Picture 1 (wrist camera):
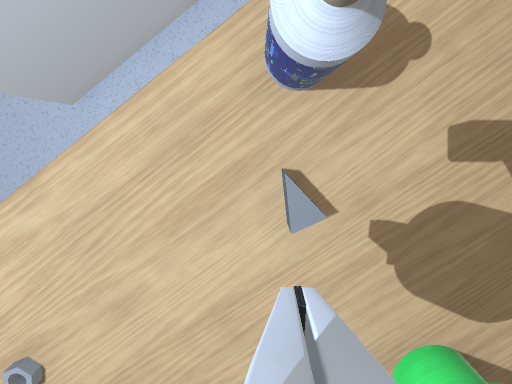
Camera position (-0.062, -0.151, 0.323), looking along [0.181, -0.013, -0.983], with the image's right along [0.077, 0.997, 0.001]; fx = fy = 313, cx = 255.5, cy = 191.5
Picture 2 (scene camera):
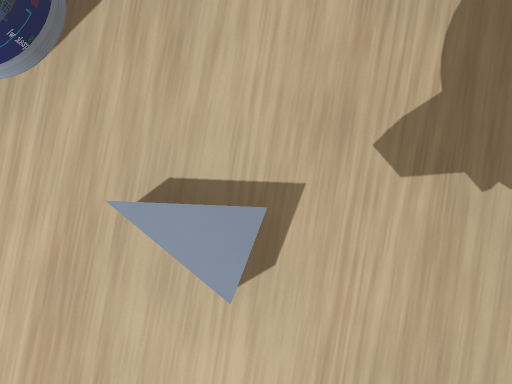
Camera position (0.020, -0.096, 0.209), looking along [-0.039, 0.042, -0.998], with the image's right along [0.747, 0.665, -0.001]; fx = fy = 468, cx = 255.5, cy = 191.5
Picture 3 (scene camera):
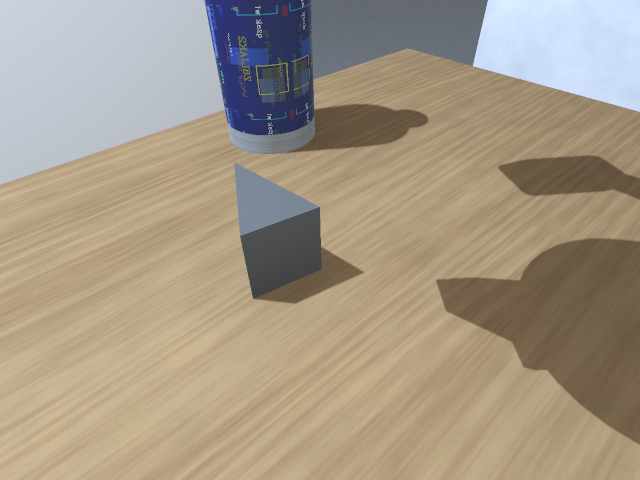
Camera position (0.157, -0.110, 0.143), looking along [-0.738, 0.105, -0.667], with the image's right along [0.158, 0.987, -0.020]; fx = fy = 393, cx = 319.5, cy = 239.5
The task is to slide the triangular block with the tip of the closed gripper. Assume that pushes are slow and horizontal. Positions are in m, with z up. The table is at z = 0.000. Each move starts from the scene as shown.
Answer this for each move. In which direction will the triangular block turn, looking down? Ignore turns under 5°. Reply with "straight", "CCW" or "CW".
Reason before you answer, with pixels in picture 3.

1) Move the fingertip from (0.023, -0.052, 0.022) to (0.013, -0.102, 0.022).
Center of mass: (268, 231)
Path: (401, 230) to (293, 229)
Looking along the push, its line passes 0.001 m left of the center of mass.
The fingertip meets that side 51° from head-on, so it slides along it, and the force ends up left of the center of mass.
That turns it clockwise.
Answer: CW

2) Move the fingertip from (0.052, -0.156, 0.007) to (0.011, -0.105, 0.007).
Center of mass: (268, 231)
Path: (176, 333) to (288, 250)
Looking along the push, its line passes 0.006 m right of the center of mass.
Pushing on the right turns it counterclockwise.
Answer: CCW
